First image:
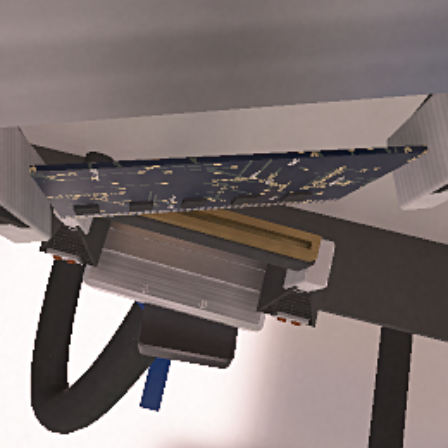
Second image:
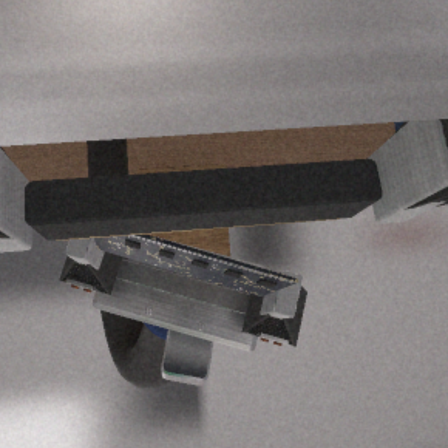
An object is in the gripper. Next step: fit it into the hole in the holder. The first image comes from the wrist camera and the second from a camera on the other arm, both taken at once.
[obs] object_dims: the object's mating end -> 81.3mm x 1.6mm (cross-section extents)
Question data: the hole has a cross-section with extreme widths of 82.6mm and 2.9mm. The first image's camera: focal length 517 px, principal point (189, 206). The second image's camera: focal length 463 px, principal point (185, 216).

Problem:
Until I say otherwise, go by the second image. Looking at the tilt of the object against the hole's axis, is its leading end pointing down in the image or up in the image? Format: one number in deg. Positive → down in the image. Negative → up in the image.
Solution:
-1
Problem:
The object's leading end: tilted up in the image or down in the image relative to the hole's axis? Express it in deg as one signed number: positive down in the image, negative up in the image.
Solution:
-1
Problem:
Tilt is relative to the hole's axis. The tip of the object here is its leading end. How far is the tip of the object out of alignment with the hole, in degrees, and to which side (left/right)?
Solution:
4 degrees, right
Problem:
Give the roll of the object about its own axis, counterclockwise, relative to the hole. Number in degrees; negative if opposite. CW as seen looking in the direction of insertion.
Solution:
20
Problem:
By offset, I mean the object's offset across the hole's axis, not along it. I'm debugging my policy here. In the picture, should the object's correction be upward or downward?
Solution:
Upward
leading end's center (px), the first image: (202, 207)
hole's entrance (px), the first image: (199, 215)
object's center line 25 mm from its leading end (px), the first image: (217, 187)
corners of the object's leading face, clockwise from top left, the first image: (68, 213), (328, 196), (328, 201), (68, 218)
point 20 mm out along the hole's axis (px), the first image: (204, 201)
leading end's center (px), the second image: (194, 250)
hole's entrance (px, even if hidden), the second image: (199, 216)
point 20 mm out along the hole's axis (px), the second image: (195, 230)
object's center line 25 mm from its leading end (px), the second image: (186, 262)
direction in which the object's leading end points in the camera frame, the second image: [0.11, -0.27, -0.96]
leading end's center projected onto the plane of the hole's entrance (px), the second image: (201, 231)
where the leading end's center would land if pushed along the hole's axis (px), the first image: (195, 227)
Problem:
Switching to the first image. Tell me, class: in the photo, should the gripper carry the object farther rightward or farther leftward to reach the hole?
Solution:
It should carry it farther rightward.
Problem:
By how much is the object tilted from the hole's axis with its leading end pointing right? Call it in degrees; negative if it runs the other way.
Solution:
-4
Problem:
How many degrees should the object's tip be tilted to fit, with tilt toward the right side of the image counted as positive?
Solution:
4°
